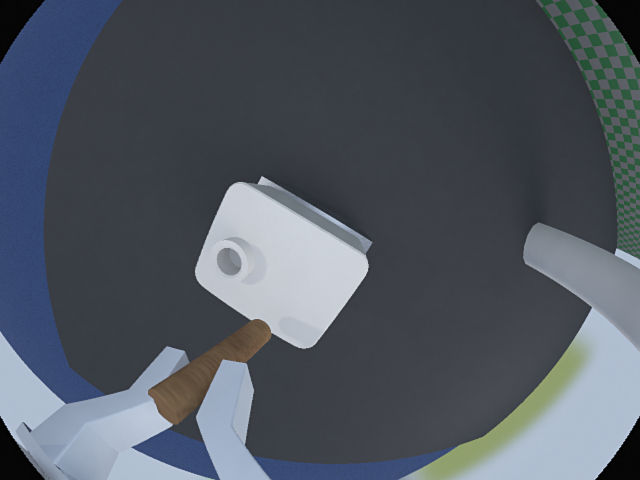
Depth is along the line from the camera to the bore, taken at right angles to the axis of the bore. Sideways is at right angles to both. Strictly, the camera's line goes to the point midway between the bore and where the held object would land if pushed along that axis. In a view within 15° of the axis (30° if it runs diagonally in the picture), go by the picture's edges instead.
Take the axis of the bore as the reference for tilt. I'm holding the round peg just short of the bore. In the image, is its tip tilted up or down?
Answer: Down
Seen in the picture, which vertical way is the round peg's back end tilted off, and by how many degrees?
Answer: Up, 11°
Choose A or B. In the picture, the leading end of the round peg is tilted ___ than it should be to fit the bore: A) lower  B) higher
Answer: A
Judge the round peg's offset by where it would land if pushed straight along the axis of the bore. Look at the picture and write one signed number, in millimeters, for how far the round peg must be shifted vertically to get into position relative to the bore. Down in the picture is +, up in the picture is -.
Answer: -34.2 mm
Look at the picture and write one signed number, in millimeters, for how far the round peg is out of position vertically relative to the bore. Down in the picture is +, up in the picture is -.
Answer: +34.2 mm
